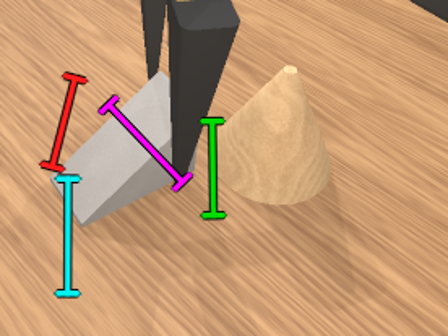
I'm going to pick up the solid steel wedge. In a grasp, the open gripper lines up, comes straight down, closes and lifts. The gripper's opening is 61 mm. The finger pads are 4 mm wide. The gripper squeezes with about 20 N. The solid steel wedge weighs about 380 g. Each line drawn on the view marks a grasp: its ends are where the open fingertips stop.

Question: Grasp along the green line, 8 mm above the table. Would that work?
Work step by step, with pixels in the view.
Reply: Open fingertips: (213, 215) and (212, 121)
Way in: clear.
Between the pads: nothing. They close 6 mm to the side of it.
Answer: No
